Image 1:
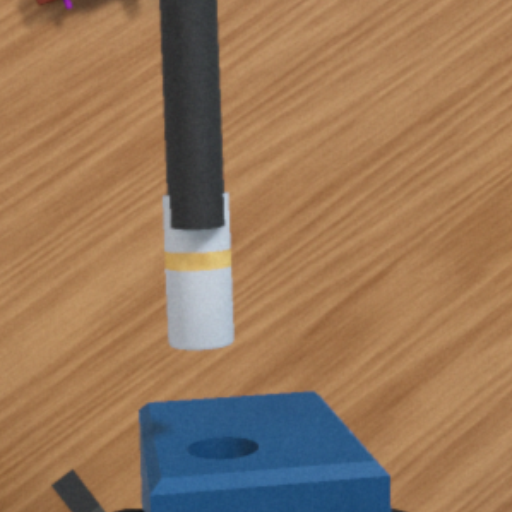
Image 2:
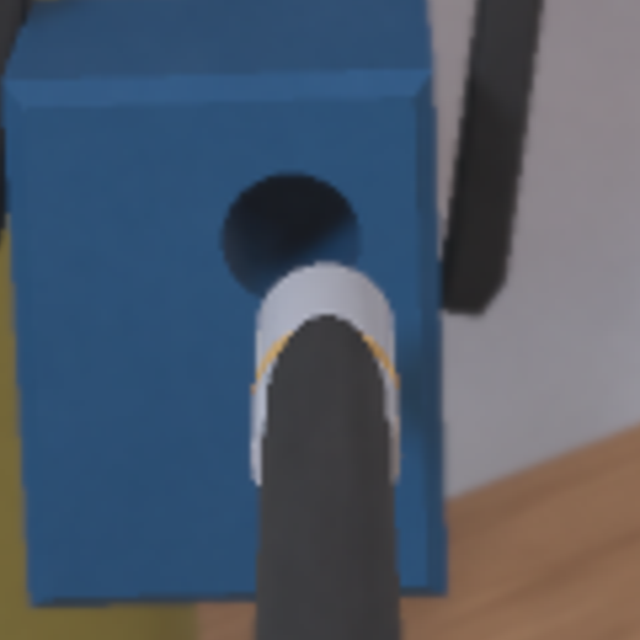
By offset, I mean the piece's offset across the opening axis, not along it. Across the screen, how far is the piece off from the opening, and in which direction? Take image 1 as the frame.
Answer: 1.8 mm to the left
